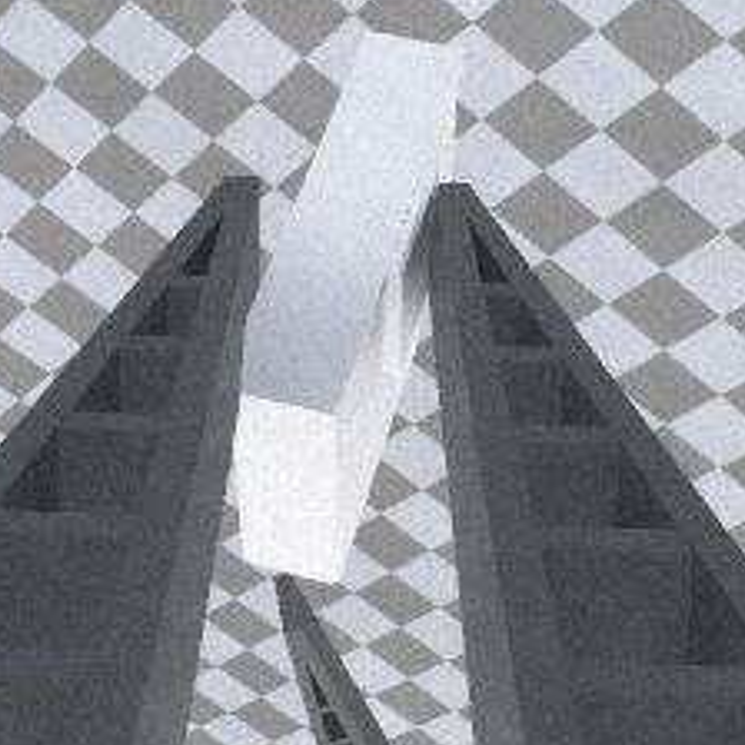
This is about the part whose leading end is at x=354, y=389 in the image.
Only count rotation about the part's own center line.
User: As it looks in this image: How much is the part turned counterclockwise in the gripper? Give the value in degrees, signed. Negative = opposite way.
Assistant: -15
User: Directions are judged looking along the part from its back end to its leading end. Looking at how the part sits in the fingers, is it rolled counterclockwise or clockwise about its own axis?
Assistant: clockwise
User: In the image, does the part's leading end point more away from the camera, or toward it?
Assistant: away
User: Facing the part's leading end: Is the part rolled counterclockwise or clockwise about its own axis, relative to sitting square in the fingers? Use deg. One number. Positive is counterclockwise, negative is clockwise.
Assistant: 15
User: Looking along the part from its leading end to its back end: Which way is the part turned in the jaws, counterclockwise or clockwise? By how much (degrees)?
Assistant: counterclockwise, 15 degrees
